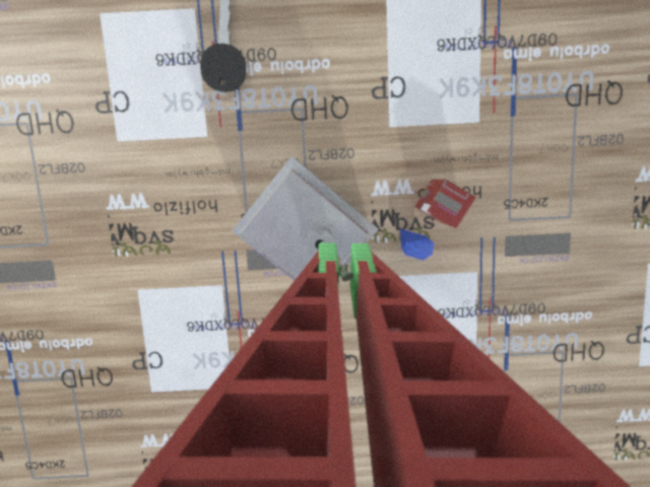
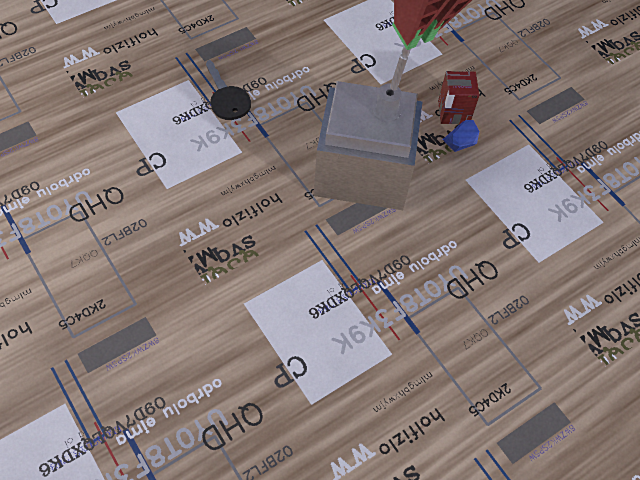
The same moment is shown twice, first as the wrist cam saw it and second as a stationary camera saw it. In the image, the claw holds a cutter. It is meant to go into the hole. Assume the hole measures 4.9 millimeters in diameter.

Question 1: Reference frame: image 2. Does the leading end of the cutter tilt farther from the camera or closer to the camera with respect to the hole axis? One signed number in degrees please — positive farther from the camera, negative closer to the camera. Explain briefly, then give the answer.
If it were straight, the cutter would be seen about 42° from end-on
It's seen about 47° from end-on
Its rear end leans 47 - 42 = 5° farther from the camera, so its leading end points closer to the camera
Answer: -5

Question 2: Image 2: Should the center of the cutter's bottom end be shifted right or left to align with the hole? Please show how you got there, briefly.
Leading end at (393, 88), hole at (390, 92)
Gap along the axis ≈ 3.0 mm
Pushed straight in, it lands at (392, 91)
Its miss has a component of 2.6 px right
Scale that way ≈ 1.72 px/mm
Offset = 2.6 / 1.72 = 1.5 mm
Answer: Left

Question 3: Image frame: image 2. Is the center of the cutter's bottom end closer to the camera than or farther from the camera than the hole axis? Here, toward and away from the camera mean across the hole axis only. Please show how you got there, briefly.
Leading end at (393, 88), hole at (390, 92)
Gap along the axis ≈ 3.0 mm
Pushed straight in, it lands at (392, 91)
Its miss has a component of 1.5 px farther from the camera
Scale that way ≈ 1.31 px/mm
Offset = 1.5 / 1.31 = 1.1 mm
Answer: Farther

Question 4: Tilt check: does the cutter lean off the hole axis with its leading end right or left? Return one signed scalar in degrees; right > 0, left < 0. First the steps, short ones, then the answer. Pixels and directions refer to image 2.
Leading end at (393, 88)
20 mm back along its center line: (402, 62)
If it were straight, that would be at (398, 64)
The difference has a component of 3.6 px right
At about 1.8 px/mm, that's 3.6 / 1.8 = 2.0 mm
Its rear end leans asin(2.0 / 20) = 6° that way, so its leading end points left
Answer: -6
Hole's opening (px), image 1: (320, 244)
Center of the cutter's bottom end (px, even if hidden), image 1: (324, 246)
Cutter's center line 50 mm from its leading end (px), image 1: (345, 273)
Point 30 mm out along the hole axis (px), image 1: (319, 258)
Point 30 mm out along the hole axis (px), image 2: (396, 56)
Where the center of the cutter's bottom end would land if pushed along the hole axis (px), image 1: (324, 244)

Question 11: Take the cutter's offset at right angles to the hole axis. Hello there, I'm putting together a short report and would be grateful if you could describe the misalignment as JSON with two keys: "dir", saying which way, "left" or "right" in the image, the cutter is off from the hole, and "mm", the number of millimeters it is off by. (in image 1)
{"dir": "right", "mm": 1.9}

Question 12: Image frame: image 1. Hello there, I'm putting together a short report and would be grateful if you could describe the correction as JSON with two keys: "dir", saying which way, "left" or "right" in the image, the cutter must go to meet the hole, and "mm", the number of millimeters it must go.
{"dir": "left", "mm": 1.9}
